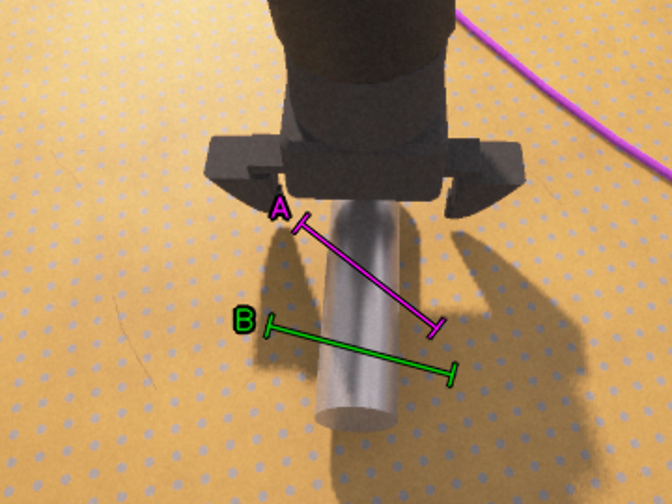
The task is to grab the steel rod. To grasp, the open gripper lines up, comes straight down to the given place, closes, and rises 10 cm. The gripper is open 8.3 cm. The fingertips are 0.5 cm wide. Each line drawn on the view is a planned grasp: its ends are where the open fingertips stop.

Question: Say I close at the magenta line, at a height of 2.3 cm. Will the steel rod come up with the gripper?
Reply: No.
